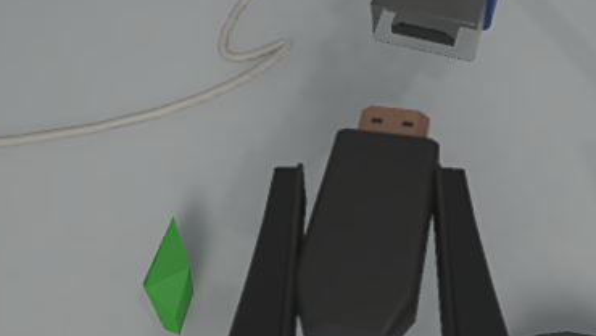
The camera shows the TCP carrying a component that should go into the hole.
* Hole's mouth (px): (422, 33)
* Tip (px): (395, 114)
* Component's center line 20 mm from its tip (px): (377, 193)
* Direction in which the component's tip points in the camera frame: [0.21, -0.61, 0.76]
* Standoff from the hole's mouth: 20 mm
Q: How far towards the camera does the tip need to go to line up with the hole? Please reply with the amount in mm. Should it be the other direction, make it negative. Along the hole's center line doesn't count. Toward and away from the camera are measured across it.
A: 2
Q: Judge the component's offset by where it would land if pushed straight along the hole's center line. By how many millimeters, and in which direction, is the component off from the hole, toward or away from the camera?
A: 2 mm away from the camera
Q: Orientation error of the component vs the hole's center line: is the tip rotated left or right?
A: Left
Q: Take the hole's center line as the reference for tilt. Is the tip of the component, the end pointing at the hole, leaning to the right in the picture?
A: No
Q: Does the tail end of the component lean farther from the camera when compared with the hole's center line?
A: No
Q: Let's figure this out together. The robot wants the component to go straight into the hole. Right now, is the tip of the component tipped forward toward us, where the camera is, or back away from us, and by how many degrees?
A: Back away from us, 15 degrees.
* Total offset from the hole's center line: 2 mm
